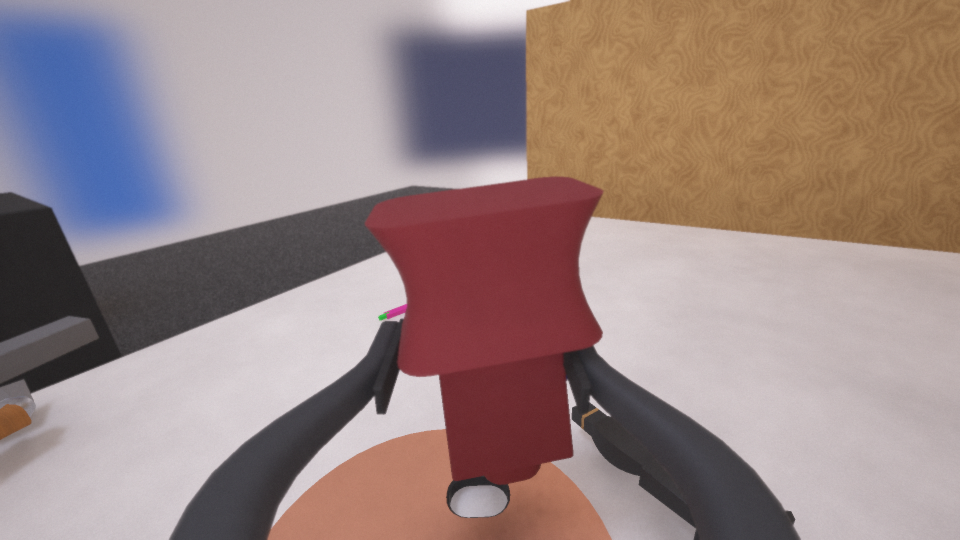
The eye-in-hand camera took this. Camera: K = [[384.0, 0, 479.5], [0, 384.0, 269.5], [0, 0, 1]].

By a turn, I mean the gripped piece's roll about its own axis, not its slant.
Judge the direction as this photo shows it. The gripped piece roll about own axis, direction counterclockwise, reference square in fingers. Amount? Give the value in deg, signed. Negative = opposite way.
8
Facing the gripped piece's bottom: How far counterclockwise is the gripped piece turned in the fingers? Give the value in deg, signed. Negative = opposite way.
-8
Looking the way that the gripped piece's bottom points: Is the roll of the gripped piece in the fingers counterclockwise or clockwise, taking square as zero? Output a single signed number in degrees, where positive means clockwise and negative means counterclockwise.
-8
